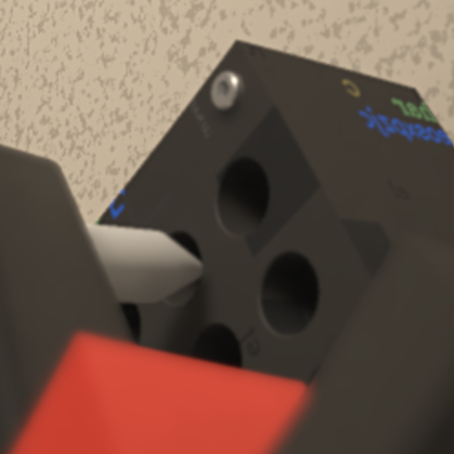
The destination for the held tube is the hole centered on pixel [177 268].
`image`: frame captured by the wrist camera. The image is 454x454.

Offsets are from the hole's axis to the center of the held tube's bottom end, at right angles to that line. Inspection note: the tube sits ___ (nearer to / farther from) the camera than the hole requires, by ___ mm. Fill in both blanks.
Nearer to, 6.9 mm
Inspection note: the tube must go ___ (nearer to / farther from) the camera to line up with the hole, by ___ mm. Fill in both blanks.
Farther from, 6.9 mm
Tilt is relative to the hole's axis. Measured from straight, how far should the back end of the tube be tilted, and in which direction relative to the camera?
4.2°, away from the camera
